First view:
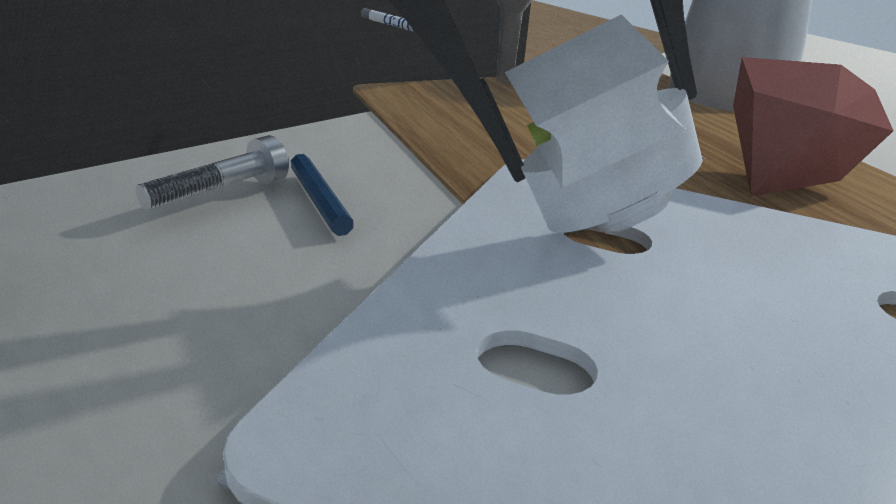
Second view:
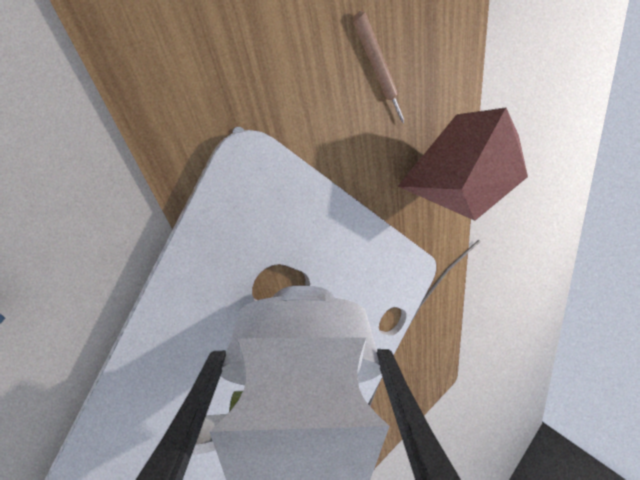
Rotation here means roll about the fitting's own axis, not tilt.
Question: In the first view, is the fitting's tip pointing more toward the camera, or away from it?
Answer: Away
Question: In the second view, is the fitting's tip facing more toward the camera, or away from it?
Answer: Away
